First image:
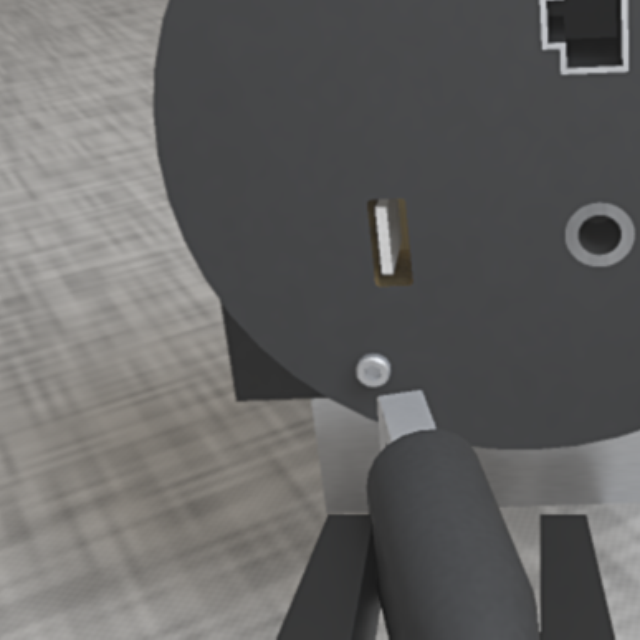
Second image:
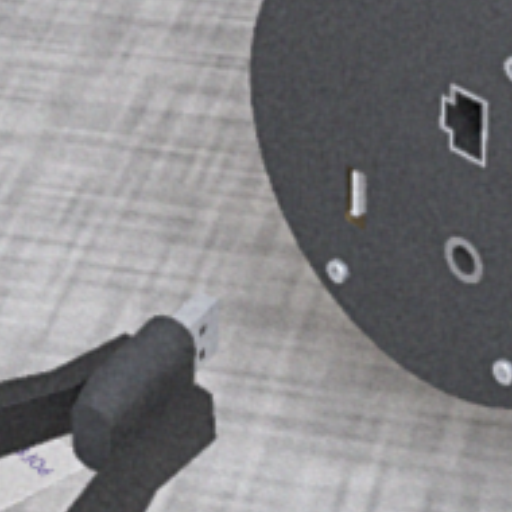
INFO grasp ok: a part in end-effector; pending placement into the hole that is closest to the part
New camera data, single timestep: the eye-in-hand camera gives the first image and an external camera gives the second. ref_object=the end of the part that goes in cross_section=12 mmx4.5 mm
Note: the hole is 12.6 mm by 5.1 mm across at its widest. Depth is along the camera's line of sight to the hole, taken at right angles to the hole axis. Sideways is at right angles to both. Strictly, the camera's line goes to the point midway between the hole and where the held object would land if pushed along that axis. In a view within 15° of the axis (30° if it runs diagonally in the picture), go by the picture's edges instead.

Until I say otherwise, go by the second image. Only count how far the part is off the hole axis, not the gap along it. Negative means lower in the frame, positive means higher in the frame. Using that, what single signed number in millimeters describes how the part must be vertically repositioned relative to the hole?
+6.8 mm

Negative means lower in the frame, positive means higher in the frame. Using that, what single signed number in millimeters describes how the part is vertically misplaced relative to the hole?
-6.8 mm

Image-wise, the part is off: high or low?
Low

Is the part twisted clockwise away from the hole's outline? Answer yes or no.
Yes

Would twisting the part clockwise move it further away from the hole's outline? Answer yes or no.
Yes

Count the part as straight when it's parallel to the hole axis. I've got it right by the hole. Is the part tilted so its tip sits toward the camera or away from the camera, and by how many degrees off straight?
Tip away from the camera, 11°

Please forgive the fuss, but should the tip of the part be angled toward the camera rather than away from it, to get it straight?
Yes

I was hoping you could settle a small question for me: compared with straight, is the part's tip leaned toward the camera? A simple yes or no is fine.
No

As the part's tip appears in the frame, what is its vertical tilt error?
Tip tilted up

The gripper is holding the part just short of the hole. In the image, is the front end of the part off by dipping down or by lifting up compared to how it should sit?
up

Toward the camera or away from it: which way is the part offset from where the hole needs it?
Toward
